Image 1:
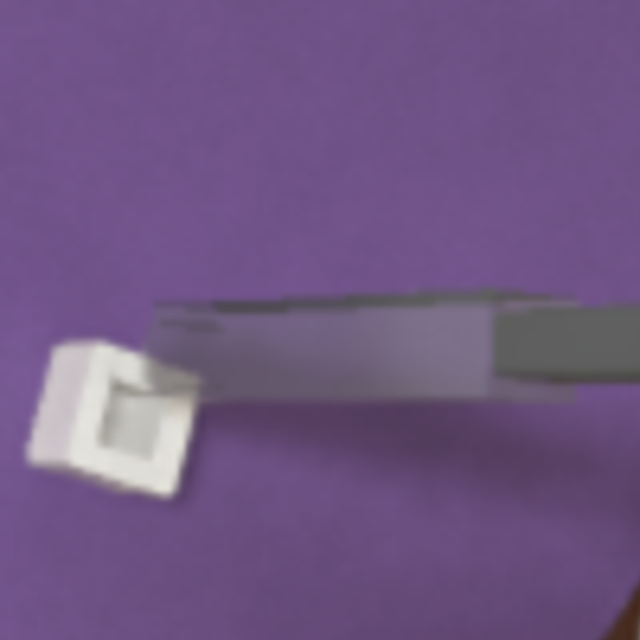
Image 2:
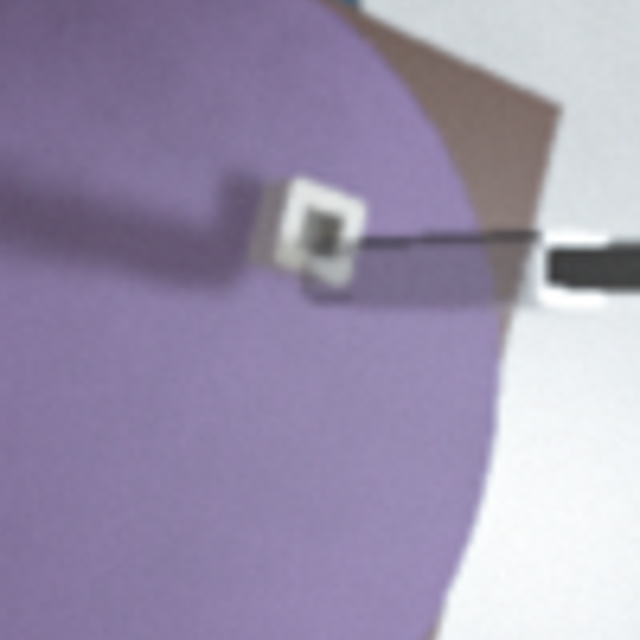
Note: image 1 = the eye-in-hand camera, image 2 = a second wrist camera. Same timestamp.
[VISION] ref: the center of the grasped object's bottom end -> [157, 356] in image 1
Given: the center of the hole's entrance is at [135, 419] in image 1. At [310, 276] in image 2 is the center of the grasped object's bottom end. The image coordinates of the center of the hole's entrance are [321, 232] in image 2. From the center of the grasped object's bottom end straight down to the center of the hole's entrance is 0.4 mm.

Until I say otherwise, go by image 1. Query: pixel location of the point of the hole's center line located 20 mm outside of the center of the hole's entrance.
[283, 420]

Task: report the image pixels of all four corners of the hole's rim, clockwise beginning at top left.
[115, 379], [169, 398], [154, 459], [99, 442]

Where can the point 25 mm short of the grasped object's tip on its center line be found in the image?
[346, 351]

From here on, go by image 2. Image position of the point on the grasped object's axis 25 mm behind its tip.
[442, 272]

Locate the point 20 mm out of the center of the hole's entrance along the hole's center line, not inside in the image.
[425, 226]

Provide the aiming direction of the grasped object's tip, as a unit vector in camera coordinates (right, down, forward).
[-0.68, -0.03, 0.73]

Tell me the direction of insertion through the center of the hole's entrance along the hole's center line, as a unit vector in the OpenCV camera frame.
[-0.68, -0.03, 0.73]

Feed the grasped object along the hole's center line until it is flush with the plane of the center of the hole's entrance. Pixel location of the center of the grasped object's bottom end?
[308, 276]

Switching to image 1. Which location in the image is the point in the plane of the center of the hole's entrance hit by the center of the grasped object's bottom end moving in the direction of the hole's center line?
[154, 356]

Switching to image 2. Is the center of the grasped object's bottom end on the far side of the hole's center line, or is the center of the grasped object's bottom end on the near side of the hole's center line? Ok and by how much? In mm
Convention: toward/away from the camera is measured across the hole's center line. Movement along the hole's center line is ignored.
Near side, 2.0 mm

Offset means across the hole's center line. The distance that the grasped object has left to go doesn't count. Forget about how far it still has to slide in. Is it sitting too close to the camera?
Yes

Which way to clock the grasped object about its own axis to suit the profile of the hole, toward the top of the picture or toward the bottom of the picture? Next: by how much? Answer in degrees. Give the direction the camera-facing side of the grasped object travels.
Hard to tell from this view: probably between 25° up and 4° down. A closer look or another angle would help.

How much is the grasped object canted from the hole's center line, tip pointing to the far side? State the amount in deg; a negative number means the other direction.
0

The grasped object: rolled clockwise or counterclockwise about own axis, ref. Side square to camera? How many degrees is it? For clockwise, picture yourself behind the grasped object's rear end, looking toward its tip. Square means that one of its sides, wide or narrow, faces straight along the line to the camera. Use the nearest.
Can't tell exactly from this view: probably between 31° clockwise and 13° counterclockwise. A closer look or another angle would help.

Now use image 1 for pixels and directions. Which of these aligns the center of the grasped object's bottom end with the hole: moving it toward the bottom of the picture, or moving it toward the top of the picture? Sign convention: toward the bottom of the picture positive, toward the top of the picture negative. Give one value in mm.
4.9

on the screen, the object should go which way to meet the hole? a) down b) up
a
